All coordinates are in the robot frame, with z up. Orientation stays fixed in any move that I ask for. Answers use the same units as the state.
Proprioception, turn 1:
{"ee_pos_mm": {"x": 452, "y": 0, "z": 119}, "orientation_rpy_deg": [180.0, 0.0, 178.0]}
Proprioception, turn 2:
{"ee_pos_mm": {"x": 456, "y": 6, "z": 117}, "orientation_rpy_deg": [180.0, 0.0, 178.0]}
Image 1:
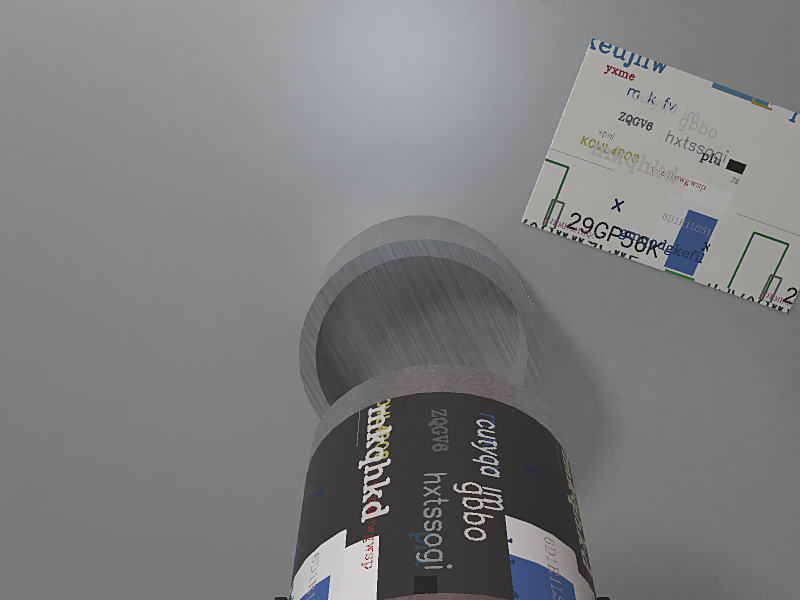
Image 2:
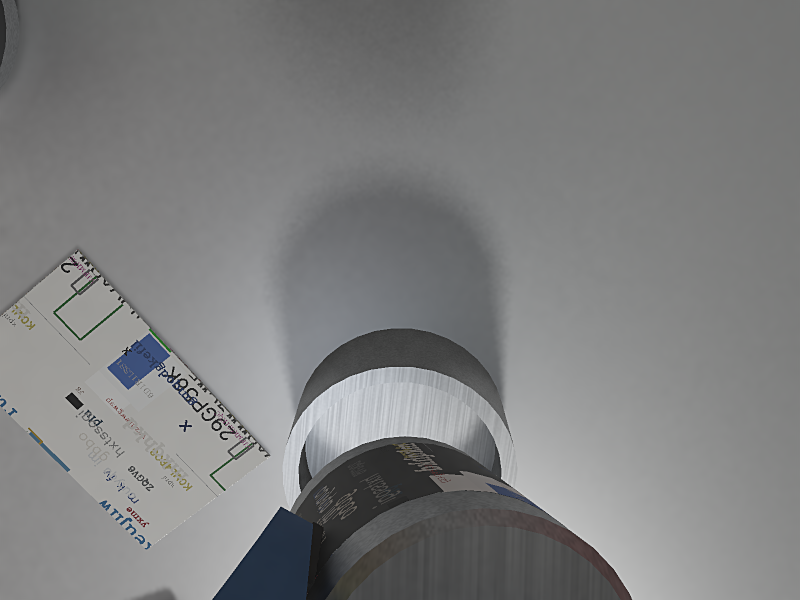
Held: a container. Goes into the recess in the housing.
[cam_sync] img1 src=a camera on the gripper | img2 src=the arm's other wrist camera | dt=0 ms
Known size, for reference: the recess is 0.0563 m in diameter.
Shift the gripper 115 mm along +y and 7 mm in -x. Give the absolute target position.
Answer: {"x": 449, "y": 121, "z": 117}
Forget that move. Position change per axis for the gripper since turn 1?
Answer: {"x": 4, "y": 6, "z": -2}
